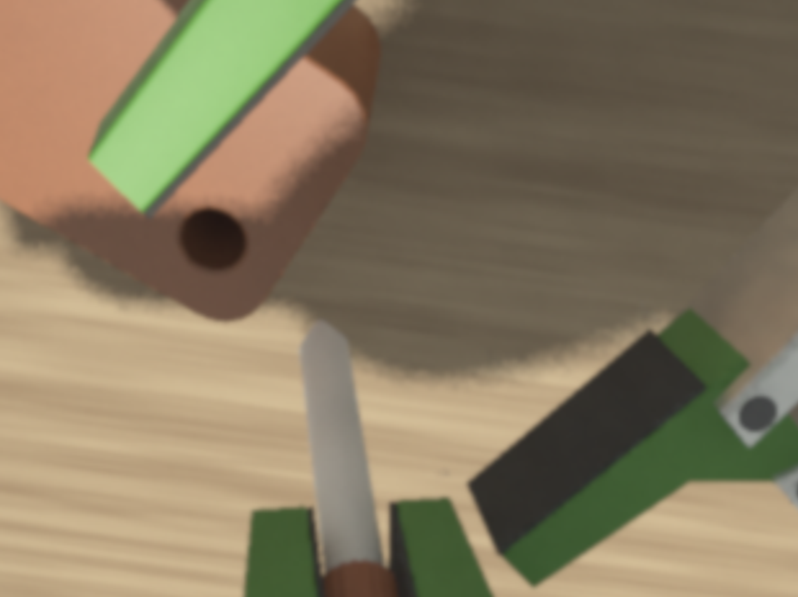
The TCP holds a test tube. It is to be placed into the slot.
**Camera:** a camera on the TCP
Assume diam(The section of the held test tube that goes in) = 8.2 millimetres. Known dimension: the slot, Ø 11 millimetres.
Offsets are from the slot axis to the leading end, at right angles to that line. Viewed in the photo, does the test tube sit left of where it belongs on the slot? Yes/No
No
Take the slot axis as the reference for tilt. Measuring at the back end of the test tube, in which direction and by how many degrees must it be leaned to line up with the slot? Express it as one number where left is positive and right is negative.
+11°
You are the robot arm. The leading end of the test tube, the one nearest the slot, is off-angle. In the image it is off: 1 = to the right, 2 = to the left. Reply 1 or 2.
2
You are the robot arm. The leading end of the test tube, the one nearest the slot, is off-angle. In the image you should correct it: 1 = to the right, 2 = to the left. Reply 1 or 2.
1
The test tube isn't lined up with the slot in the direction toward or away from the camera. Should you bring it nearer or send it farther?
Nearer
